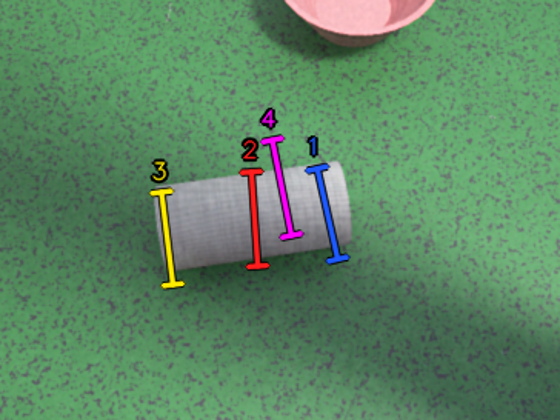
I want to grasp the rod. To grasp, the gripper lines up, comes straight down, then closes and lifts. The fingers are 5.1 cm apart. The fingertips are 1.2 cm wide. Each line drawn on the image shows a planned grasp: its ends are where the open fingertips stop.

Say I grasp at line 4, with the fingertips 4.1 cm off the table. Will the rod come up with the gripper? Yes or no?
No
